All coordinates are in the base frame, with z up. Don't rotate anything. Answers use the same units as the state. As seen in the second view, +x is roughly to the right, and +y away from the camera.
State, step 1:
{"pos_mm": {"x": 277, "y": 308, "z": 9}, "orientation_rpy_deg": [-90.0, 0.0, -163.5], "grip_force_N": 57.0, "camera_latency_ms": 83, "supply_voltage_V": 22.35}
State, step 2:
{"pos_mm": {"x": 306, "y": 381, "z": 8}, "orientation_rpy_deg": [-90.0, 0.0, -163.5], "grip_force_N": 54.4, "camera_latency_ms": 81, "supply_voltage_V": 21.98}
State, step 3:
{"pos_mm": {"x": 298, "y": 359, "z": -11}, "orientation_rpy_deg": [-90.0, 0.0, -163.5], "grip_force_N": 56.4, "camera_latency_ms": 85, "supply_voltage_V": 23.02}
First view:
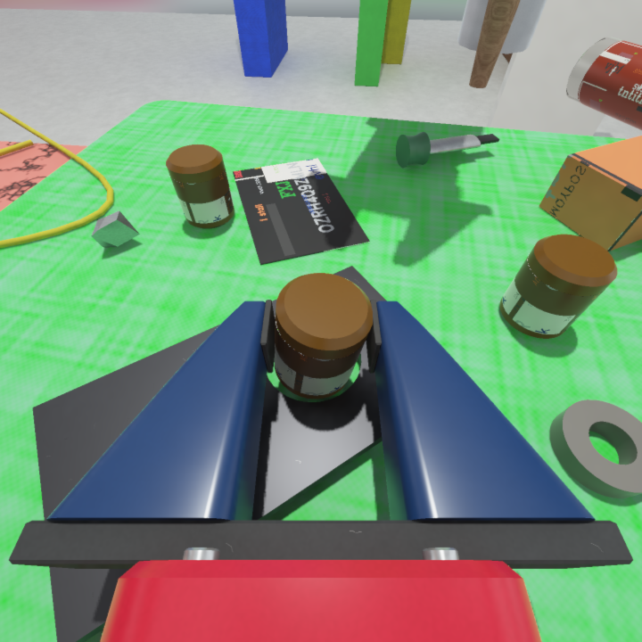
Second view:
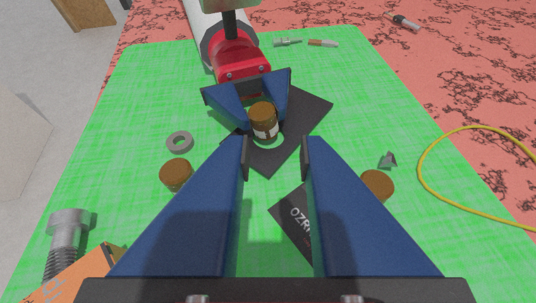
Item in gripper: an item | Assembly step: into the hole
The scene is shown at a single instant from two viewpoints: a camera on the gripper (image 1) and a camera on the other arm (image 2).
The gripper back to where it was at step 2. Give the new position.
{"x": 306, "y": 381, "z": 8}
